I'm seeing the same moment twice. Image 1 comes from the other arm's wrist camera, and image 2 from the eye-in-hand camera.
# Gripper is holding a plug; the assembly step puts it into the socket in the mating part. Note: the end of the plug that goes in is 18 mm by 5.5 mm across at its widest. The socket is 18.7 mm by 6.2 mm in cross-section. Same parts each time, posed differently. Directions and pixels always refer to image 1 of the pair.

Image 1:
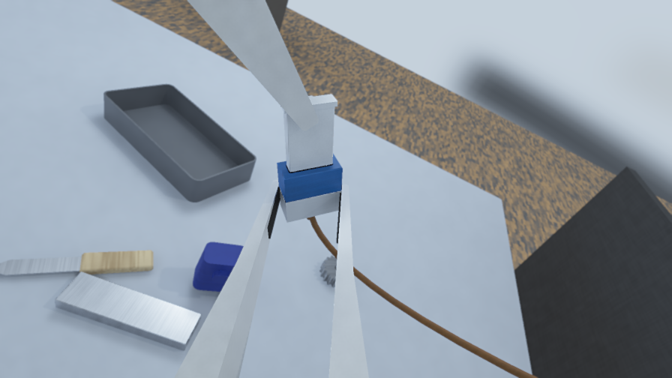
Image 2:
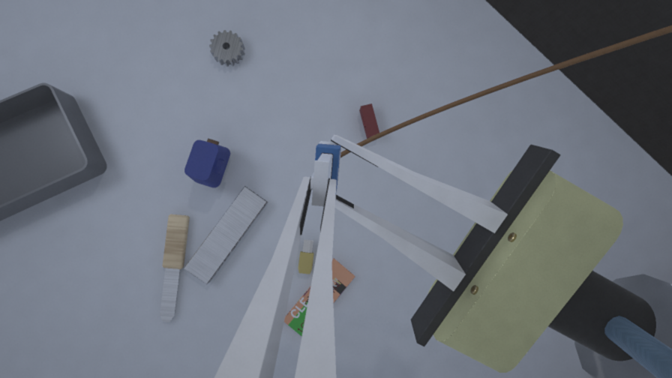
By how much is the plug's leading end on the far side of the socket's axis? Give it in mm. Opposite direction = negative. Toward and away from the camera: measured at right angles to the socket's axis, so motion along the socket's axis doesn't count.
0
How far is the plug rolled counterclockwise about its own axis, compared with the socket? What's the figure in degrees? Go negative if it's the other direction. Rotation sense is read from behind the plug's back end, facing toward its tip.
0
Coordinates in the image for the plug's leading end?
(309, 164)
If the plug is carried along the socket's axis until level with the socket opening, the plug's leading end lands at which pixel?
(309, 164)

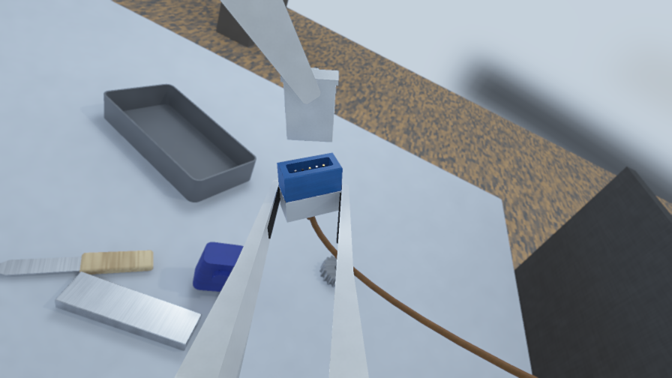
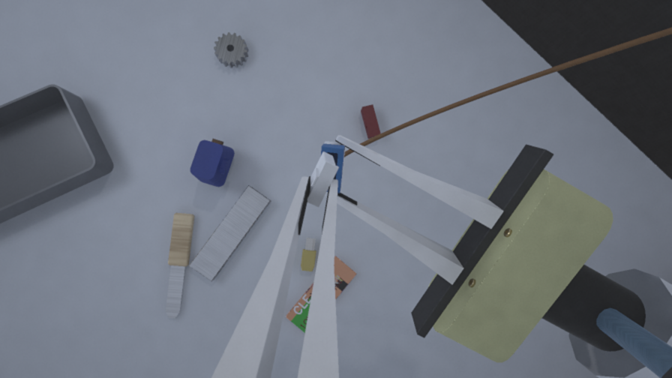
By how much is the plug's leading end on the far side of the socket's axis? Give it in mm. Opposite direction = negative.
5
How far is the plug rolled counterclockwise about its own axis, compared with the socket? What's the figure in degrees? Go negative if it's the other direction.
-22
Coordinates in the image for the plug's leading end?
(310, 137)
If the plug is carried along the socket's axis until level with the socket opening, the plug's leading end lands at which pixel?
(310, 157)

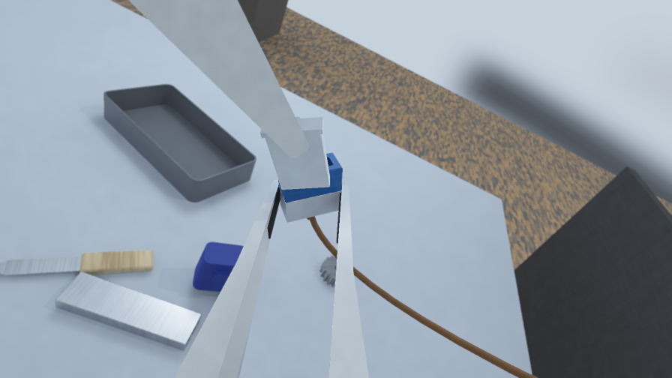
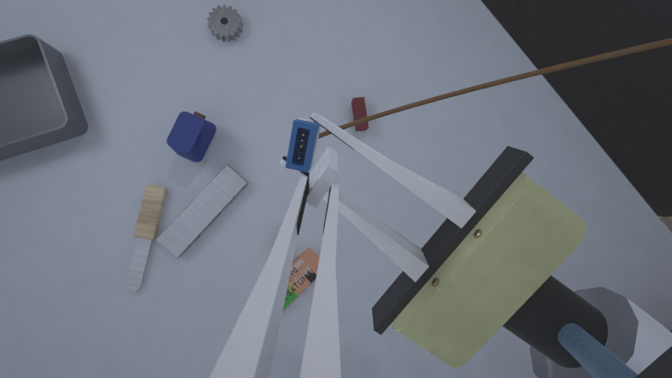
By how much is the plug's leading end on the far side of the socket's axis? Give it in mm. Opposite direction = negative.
-14
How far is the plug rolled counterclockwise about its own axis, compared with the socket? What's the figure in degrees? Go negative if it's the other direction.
-21
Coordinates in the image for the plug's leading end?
(306, 183)
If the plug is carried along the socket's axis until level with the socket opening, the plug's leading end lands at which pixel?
(306, 186)

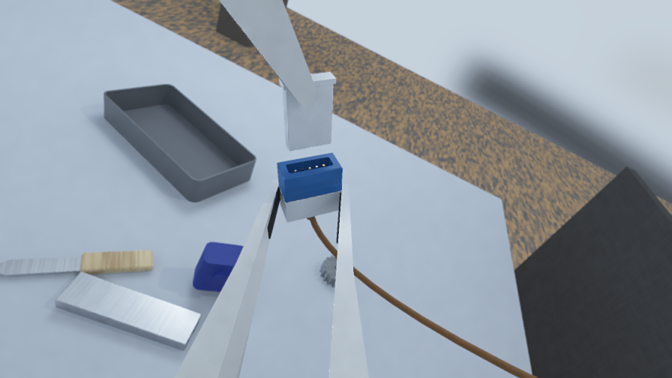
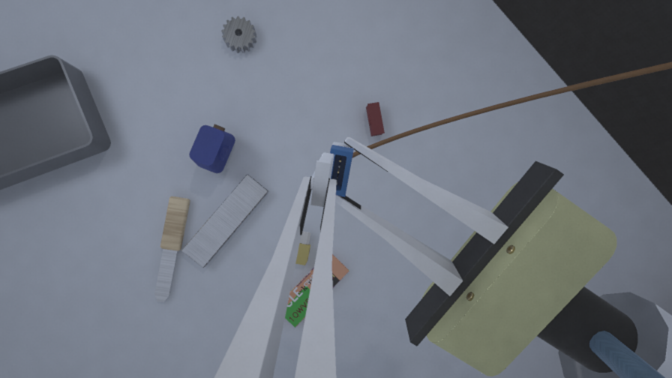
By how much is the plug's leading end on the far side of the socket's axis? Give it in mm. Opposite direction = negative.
6
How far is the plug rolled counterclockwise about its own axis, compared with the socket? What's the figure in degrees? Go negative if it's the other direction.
1
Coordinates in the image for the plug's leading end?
(308, 144)
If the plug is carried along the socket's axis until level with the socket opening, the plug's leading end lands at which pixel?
(308, 156)
